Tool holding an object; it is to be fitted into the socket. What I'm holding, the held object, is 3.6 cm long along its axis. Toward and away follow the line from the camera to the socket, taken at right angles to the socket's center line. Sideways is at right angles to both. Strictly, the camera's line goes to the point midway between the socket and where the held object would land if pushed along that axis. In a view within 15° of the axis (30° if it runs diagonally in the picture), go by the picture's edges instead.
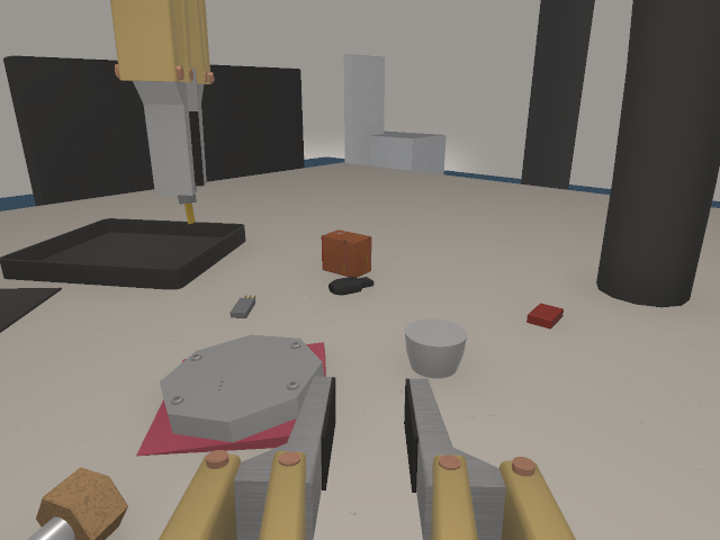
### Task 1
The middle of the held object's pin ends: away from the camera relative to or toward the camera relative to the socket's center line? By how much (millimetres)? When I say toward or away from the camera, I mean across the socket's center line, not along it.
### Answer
Toward, 4 mm
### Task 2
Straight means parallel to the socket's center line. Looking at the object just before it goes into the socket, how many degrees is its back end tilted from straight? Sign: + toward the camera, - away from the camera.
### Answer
-10°
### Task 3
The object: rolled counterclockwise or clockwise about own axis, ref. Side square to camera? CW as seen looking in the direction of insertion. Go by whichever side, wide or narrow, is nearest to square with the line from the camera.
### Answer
Clockwise
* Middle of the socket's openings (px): [220, 385]
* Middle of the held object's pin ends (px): [191, 223]
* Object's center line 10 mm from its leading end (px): [187, 200]
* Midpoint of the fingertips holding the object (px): [182, 189]
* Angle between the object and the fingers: 13°
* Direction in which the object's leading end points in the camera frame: [0.12, 0.98, 0.17]
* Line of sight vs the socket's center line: 60°
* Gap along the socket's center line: 84 mm
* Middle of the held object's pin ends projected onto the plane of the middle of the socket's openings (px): [226, 387]
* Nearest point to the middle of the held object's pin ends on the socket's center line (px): [185, 222]
